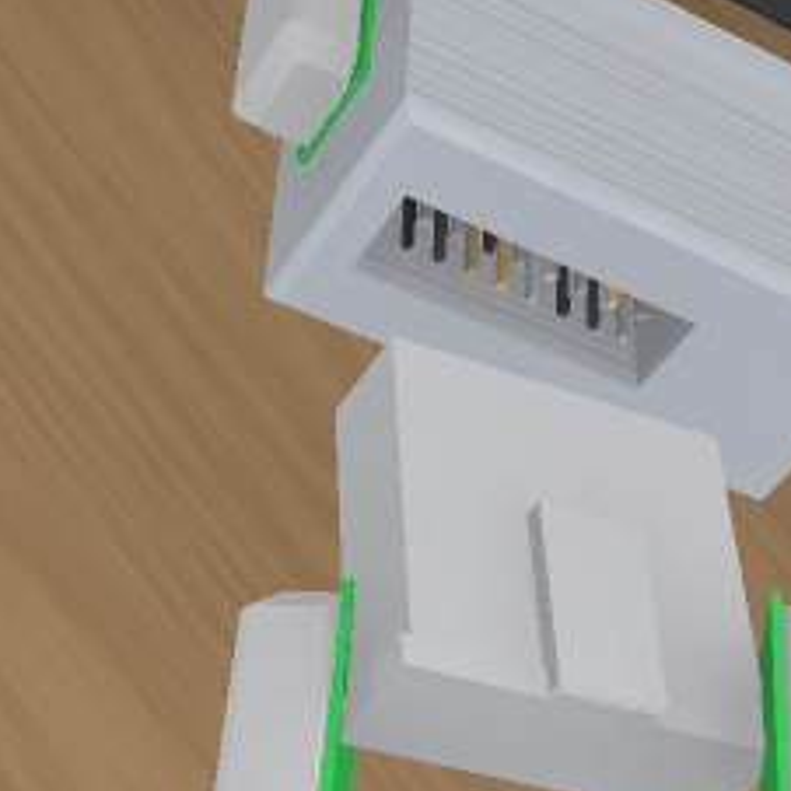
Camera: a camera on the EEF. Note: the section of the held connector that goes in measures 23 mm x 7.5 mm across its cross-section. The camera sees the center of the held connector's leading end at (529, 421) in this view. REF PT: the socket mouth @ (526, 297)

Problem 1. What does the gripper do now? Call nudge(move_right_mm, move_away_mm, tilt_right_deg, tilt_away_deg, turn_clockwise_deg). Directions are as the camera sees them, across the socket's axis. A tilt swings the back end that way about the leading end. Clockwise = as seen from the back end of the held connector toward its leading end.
nudge(-0.2, 5.7, -5, -3, 1)
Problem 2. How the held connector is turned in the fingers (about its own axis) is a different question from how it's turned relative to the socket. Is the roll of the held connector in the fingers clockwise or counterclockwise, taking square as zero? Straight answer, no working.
Clockwise
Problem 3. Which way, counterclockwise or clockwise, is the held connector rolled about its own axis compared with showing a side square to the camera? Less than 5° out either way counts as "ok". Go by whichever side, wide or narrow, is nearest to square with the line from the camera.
Clockwise
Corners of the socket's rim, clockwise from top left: (405, 195), (697, 324), (636, 390), (350, 268)
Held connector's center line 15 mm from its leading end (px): (551, 619)
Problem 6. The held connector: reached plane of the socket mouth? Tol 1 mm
No
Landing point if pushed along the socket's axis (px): (529, 236)
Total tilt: 6°
